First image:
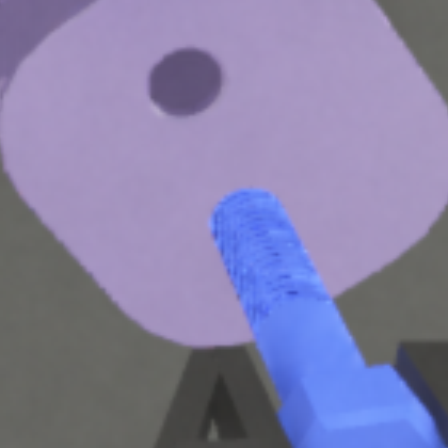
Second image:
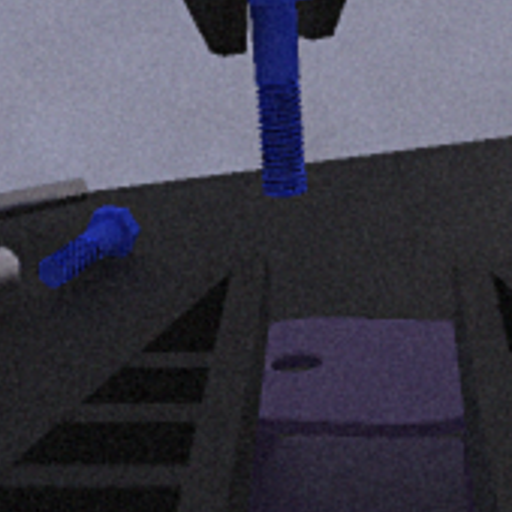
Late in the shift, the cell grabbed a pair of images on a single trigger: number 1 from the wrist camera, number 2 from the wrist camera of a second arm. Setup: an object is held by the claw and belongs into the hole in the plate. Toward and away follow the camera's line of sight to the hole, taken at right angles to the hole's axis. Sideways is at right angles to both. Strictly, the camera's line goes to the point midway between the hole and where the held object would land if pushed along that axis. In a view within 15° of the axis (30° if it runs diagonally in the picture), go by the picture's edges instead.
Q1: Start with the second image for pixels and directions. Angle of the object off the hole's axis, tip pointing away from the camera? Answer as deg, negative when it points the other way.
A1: 0
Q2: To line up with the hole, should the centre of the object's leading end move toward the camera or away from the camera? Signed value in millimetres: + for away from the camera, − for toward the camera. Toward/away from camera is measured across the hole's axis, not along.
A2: 0
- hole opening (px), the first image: [186, 85]
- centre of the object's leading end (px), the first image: [246, 219]
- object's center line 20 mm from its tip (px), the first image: [299, 332]
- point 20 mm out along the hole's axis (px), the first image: [222, 163]
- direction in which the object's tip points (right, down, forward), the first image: [-0.04, -0.46, 0.89]
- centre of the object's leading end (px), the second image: [285, 191]
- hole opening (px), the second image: [295, 361]
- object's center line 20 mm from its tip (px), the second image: [277, 78]
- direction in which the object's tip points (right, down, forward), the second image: [0.05, 0.97, 0.23]
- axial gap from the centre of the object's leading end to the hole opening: 31 mm
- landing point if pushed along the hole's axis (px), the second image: [297, 361]
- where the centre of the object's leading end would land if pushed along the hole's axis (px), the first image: [186, 88]
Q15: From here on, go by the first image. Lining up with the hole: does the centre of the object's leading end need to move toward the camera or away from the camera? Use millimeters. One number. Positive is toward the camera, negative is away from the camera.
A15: 0
